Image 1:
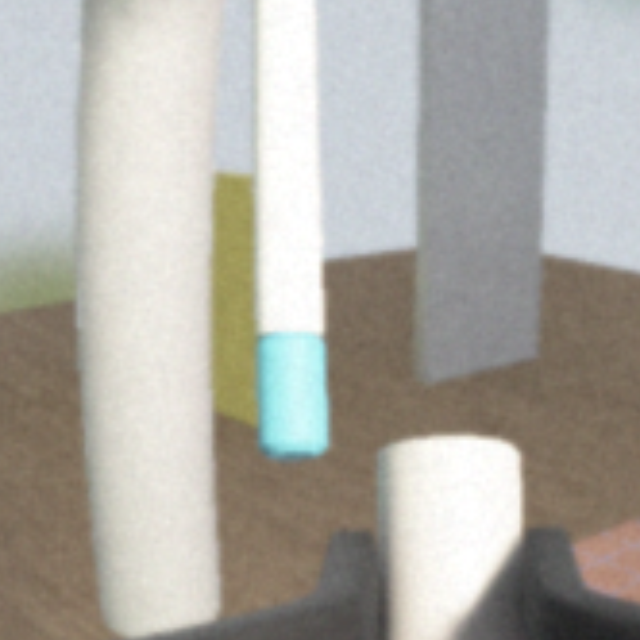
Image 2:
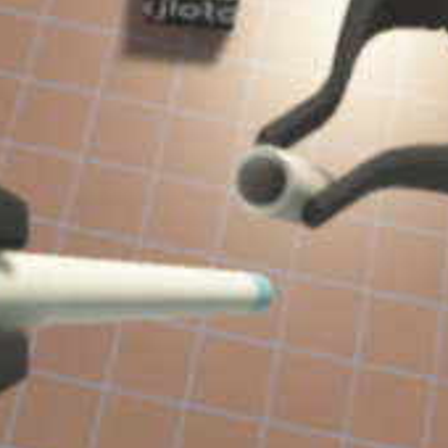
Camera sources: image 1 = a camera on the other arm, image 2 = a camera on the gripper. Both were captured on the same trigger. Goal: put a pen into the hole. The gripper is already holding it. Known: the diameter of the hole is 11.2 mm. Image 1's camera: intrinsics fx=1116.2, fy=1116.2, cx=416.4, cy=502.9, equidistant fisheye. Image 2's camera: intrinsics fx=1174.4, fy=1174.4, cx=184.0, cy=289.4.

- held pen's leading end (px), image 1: (293, 455)
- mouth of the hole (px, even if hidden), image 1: (447, 453)
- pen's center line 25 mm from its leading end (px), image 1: (287, 258)
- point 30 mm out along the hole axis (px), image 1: (441, 193)
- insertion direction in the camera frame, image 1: [0.01, 0.98, -0.17]
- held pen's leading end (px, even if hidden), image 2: (254, 293)
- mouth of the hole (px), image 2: (261, 180)
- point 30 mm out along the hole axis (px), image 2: (216, 166)
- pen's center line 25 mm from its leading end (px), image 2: (223, 293)
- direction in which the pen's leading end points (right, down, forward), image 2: [0.28, 0.01, 0.96]
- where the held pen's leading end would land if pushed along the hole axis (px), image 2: (258, 293)
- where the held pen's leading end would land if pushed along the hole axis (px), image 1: (292, 484)

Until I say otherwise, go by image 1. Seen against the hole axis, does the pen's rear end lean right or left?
left

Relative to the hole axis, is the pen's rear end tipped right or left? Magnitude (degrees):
2° left

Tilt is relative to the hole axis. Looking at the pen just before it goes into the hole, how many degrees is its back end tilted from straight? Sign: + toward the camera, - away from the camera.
+3°

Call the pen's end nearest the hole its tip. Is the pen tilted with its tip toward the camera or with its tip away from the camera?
It's tilted 3° with its tip away from the camera.

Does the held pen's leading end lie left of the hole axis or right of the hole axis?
left

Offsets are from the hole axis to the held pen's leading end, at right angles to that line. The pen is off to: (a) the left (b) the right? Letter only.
a

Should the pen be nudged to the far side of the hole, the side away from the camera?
No

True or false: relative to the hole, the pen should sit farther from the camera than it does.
False

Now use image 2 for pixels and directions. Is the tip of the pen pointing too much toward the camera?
No

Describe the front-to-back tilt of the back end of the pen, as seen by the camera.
Leaning toward the camera
